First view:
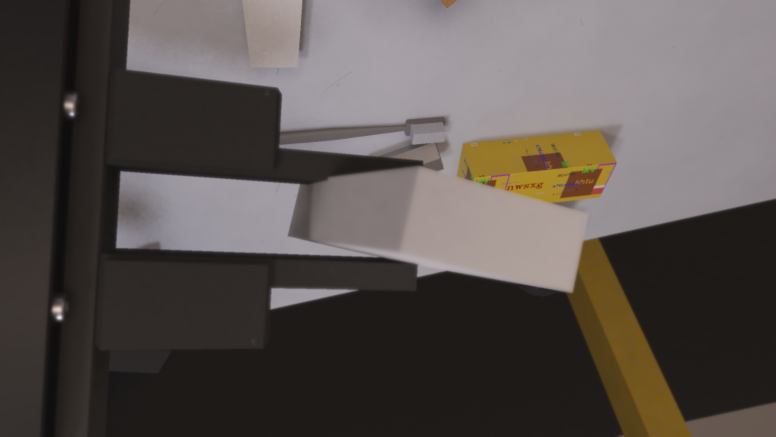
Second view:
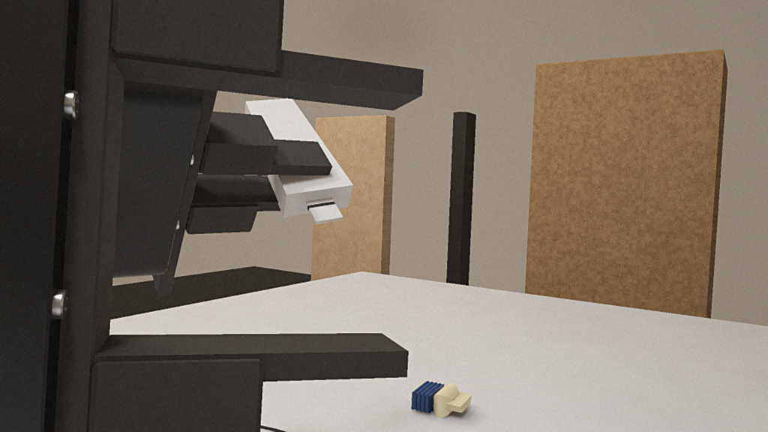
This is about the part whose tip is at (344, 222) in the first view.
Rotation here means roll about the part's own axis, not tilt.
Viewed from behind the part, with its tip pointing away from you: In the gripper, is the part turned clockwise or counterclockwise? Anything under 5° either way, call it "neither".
clockwise

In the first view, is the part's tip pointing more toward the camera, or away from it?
away

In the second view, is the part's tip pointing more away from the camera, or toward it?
toward
